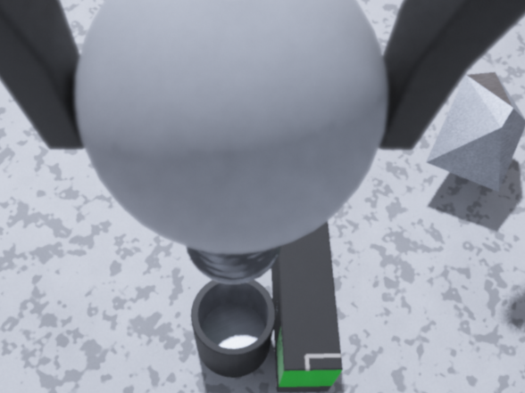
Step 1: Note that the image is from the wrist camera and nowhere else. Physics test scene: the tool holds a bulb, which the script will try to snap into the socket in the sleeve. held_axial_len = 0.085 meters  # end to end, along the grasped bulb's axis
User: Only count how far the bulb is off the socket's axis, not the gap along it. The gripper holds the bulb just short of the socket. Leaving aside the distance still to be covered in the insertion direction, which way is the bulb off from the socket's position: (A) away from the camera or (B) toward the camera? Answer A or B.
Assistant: B
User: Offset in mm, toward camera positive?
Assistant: 5 mm
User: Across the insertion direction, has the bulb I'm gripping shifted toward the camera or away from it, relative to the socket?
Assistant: It has shifted toward the camera.
